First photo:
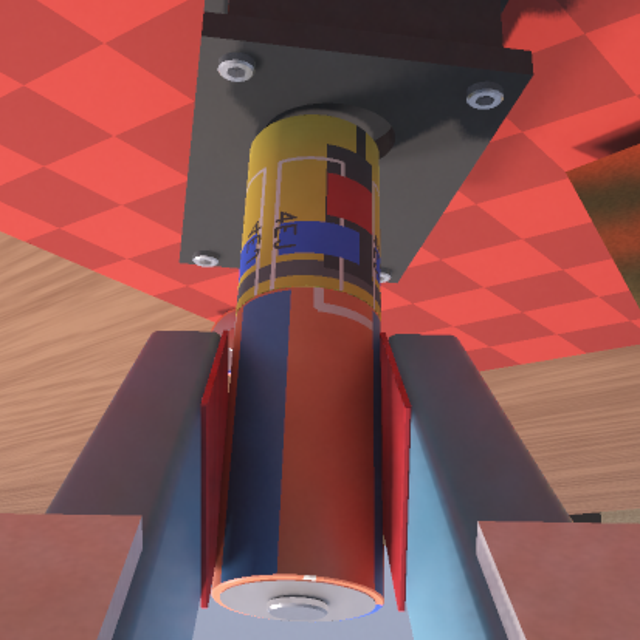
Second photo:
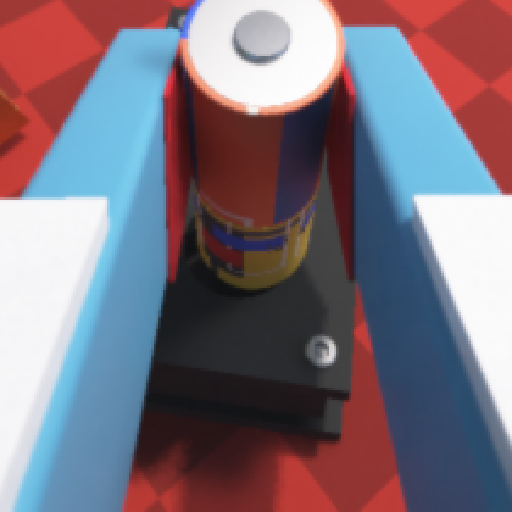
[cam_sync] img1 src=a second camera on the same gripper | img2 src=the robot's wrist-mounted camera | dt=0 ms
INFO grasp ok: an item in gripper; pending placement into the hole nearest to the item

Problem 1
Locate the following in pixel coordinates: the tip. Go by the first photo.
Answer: (314, 155)
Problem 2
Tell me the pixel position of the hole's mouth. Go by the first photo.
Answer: (329, 138)
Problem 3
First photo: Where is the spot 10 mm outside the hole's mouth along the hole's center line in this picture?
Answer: (327, 192)
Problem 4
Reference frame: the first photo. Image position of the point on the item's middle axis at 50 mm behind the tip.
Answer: (303, 446)
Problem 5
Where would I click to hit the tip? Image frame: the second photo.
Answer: (252, 232)
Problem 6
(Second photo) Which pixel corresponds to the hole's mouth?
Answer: (240, 243)
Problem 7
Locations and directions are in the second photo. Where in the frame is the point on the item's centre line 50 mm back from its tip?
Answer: (258, 110)
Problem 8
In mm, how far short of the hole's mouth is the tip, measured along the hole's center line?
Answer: 2.9 mm
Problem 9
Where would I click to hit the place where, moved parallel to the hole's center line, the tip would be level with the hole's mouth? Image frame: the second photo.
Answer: (252, 239)
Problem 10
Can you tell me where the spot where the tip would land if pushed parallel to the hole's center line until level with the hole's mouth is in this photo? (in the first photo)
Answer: (314, 140)
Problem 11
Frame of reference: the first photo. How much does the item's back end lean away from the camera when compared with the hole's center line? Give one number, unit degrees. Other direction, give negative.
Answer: -10
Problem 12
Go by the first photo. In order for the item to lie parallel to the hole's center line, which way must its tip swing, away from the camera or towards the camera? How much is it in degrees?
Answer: towards, 10°
